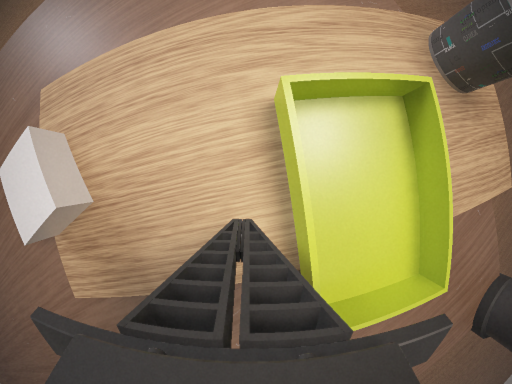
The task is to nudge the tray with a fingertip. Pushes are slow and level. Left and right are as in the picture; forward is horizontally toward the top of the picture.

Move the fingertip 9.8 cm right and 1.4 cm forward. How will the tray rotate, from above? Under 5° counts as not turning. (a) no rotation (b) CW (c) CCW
a

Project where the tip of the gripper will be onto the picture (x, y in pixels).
(389, 198)

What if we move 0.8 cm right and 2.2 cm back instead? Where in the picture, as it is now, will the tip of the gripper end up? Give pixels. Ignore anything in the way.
(255, 258)
